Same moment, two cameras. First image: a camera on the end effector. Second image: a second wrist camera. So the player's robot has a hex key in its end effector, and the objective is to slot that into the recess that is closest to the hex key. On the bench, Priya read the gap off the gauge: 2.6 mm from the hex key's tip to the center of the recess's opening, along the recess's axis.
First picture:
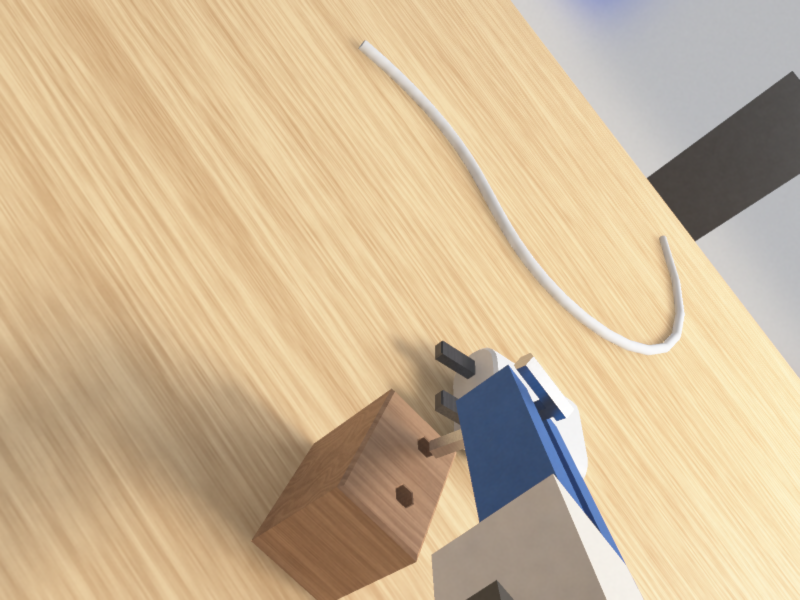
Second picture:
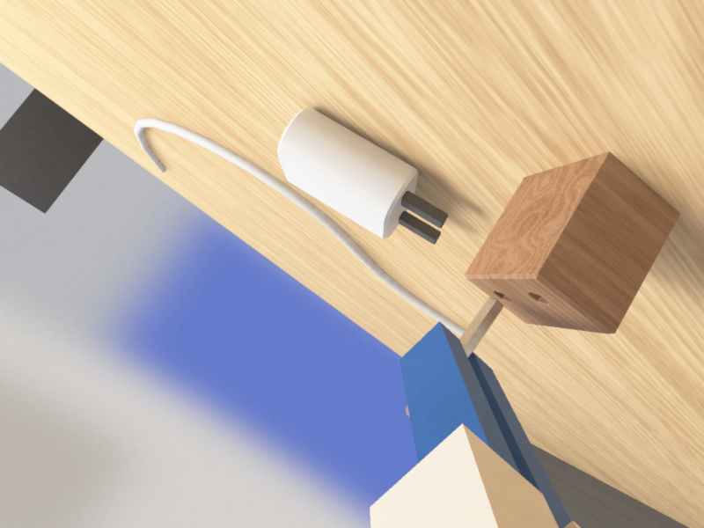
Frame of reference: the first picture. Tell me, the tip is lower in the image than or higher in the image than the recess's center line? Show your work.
Tip at (434, 448), recess at (425, 446)
Gap along the axis ≈ 2.6 mm
Pushed straight in, it lands at (427, 453)
Its miss has a component of 6.6 px toward the bottom of the picture
Scale that way ≈ 4.16 px/mm
Offset = 6.6 / 4.16 = 1.6 mm
Answer: Lower
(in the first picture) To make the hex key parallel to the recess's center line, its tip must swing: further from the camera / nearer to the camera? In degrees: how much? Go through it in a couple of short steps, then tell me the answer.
If it were straight, the hex key would be seen about 52° from end-on
It's seen about 51° from end-on
Its tail end leans 52 - 51 = 1° nearer to the camera, so its tip points further from the camera
Answer: Nearer, 1°
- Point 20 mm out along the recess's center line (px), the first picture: (484, 411)
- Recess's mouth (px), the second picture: (502, 296)
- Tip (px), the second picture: (496, 302)
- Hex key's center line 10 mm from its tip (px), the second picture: (475, 332)
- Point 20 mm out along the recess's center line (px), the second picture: (464, 360)
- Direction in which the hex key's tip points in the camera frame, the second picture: [0.60, -0.75, 0.28]
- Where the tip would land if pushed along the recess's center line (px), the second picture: (501, 294)
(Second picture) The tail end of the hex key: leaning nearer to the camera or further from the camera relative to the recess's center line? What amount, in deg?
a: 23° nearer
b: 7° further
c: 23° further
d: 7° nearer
d
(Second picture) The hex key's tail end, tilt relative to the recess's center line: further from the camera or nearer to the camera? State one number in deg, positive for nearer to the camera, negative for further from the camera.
+7
